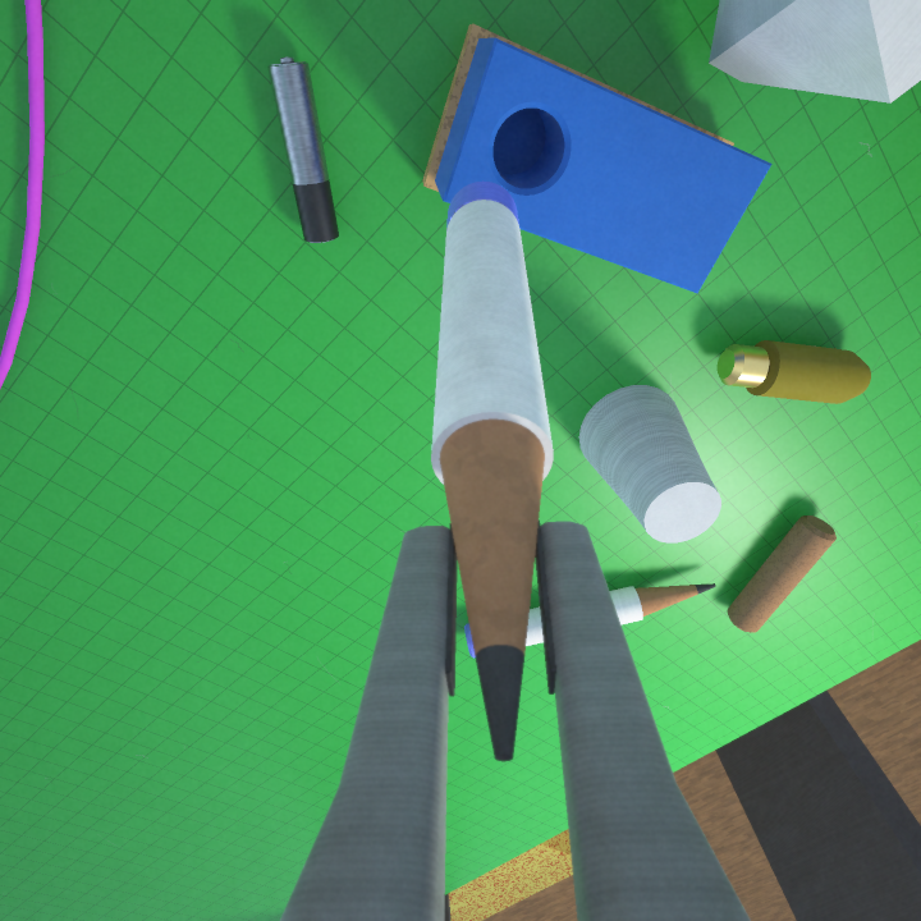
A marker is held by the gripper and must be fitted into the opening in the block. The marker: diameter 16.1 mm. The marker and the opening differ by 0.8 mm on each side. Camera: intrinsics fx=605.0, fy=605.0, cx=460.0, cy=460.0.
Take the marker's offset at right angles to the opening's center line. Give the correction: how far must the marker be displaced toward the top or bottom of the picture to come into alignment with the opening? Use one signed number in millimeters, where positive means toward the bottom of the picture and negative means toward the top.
-11.6 mm

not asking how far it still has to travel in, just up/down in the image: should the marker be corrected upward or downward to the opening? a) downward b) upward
b

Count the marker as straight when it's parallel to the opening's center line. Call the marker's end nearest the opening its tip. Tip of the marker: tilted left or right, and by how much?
Right by 7°

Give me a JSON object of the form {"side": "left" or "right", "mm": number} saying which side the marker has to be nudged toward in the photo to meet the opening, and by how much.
{"side": "right", "mm": 13.4}

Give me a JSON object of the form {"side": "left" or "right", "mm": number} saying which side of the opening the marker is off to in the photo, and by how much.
{"side": "left", "mm": 13.4}

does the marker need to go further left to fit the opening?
no

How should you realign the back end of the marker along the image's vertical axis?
Tilt it up

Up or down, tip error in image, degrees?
Up 9°
